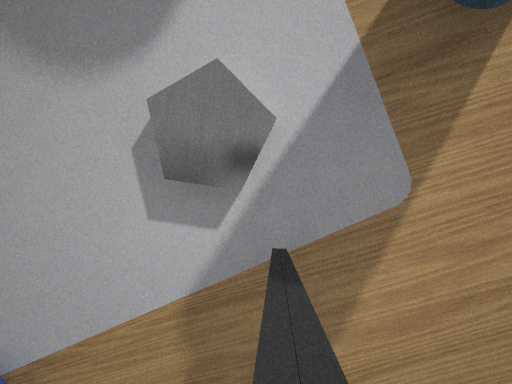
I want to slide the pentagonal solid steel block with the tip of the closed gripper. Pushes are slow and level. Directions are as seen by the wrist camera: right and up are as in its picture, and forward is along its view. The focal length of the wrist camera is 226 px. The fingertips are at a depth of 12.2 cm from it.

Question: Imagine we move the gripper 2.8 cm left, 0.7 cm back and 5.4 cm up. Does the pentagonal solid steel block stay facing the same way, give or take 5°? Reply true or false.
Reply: true
